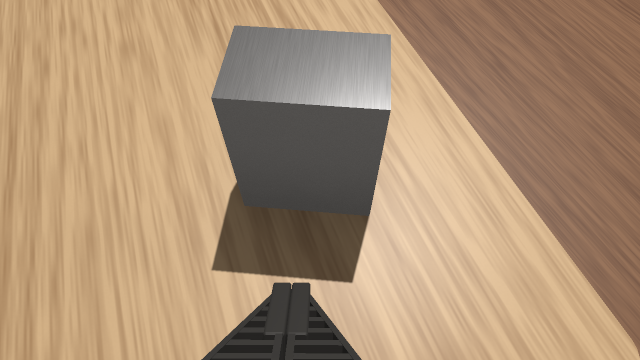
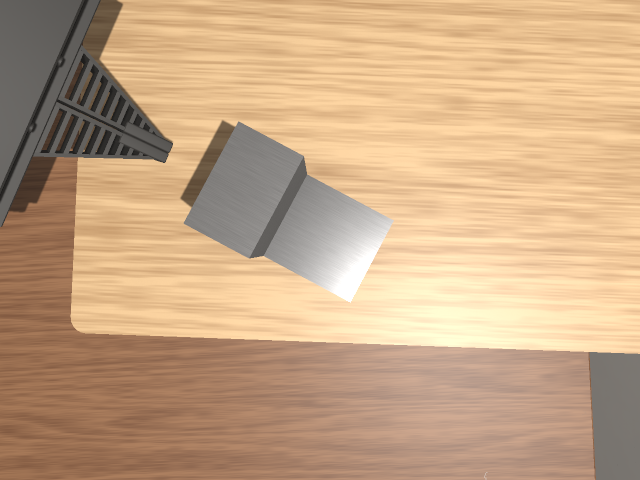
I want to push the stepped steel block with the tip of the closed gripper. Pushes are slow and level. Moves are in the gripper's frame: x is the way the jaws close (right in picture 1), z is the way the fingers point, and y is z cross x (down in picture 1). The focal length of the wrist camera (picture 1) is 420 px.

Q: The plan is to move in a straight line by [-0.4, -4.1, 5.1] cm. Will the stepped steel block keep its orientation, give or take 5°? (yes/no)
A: no
